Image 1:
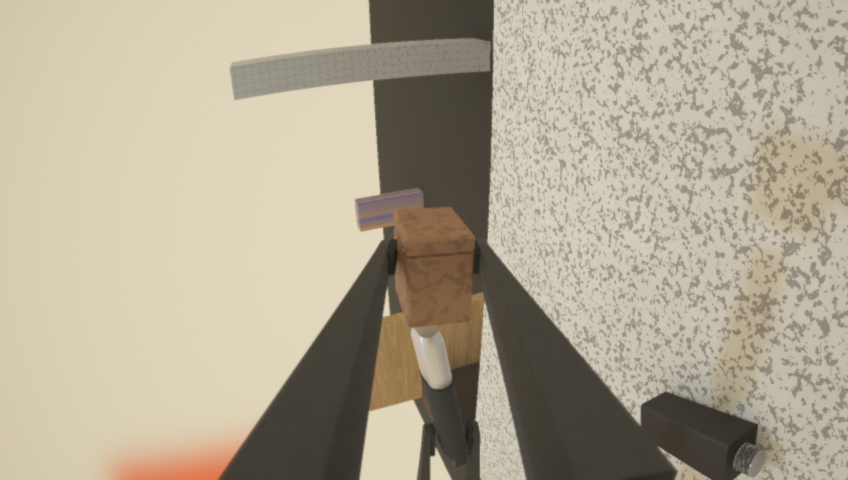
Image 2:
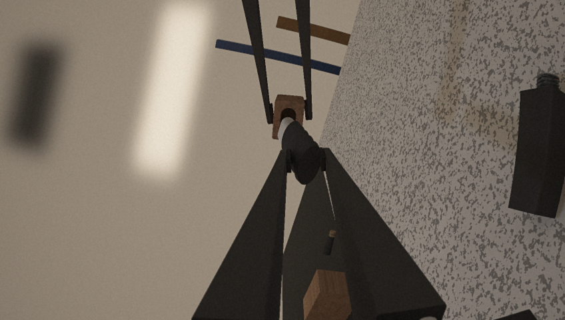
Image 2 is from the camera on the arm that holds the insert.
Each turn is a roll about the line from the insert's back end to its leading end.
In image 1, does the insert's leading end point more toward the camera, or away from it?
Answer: toward
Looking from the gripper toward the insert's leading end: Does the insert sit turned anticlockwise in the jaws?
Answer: no
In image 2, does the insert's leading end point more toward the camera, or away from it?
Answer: away
